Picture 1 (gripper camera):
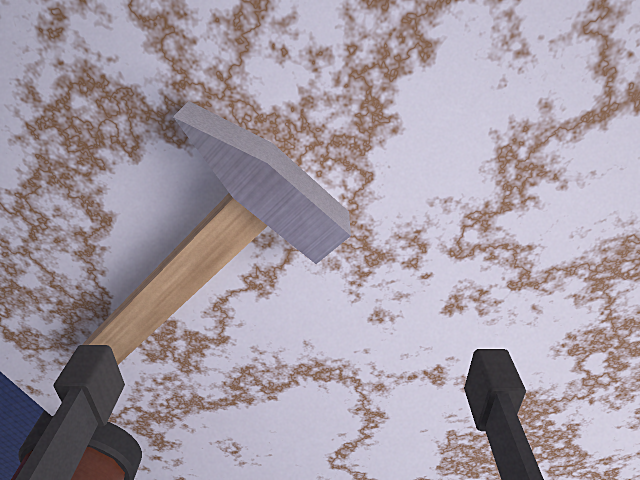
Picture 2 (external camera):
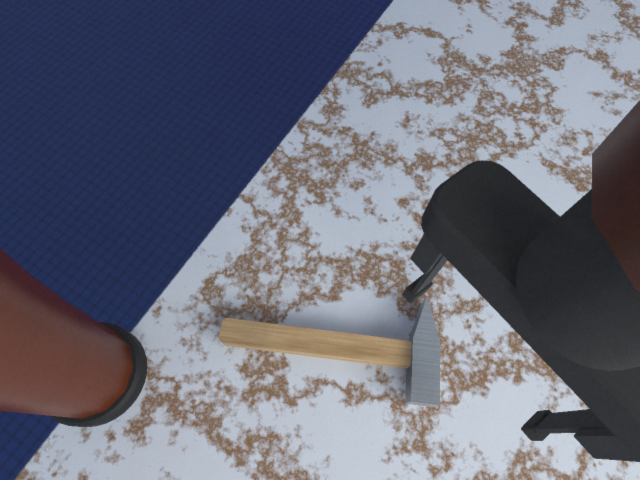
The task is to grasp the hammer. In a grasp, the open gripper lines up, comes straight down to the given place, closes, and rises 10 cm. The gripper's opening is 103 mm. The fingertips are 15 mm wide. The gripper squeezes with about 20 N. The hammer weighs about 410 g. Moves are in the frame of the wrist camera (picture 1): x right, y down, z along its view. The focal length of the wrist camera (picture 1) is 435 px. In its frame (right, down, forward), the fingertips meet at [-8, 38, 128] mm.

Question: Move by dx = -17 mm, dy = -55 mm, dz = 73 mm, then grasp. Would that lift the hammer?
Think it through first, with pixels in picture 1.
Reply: Open fingertips: [154, 202] and [377, 203]
Their height above the table: 30 mm
Way in: clear.
Between the pads: nothing. They close 6 mm short of it.
Answer: No
